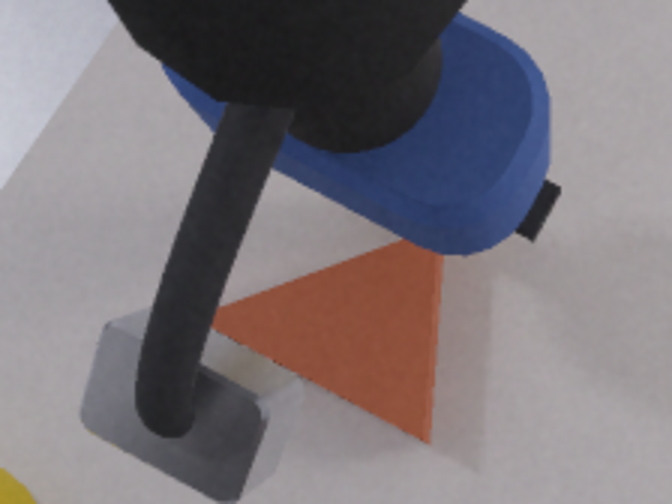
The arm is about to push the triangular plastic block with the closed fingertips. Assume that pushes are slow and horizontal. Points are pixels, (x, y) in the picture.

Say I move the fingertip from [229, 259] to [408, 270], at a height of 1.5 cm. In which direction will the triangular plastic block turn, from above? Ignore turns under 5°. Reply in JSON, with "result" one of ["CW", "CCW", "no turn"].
{"result": "CW"}
